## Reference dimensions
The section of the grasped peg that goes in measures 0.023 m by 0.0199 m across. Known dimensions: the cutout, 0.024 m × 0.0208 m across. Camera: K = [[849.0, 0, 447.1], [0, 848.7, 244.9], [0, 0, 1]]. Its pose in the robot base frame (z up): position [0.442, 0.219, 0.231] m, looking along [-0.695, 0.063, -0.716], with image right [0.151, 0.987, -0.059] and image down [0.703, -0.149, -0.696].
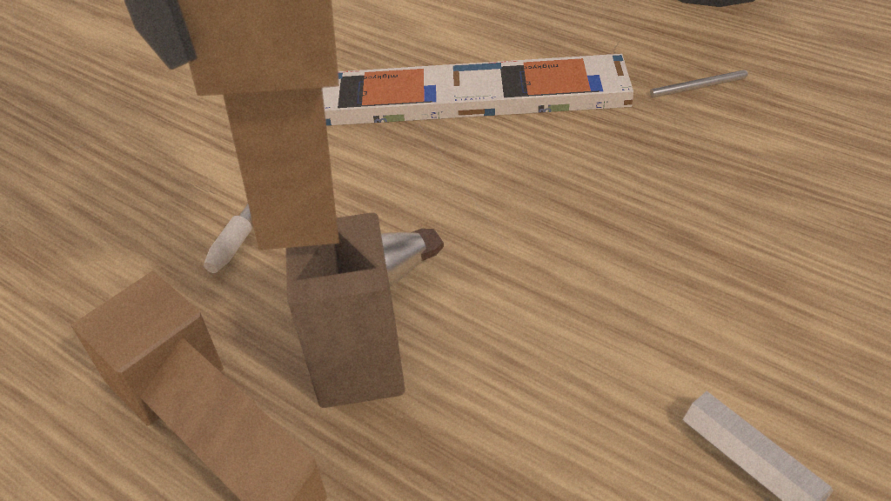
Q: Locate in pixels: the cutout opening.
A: (334, 256)
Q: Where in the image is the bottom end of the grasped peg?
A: (298, 231)
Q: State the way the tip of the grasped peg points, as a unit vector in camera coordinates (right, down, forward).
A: [-0.03, 0.62, 0.78]
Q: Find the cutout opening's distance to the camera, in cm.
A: 25.7 cm
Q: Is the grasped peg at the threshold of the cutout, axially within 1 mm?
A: No
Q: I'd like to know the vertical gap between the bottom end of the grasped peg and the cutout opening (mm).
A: 9.3 mm
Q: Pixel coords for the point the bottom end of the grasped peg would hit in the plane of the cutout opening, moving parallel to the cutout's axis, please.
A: (304, 253)
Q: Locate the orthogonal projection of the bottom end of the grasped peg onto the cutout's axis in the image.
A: (329, 234)
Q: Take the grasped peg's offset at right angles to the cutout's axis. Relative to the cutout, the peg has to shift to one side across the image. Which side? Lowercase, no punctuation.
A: right
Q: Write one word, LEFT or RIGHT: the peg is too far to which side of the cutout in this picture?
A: LEFT
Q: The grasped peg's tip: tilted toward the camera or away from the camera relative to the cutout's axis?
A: Away
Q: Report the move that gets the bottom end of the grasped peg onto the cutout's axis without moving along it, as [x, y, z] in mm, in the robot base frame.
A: [3.0, 8.9, 0.0]
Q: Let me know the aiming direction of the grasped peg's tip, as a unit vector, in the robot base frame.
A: [-0.11, -0.07, -0.99]
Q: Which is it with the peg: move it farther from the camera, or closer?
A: Move it closer to the camera, 4.1 mm.
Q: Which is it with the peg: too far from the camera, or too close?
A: Too far from the camera, 4.1 mm.
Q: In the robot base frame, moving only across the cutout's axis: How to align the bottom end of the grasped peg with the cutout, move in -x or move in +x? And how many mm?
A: +x, 3.0 mm
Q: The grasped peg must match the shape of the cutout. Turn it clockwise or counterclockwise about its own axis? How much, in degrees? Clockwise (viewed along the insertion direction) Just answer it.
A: Counterclockwise, 1 degree
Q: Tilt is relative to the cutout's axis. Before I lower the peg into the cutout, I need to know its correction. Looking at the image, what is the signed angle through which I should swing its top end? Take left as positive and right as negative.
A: 3°
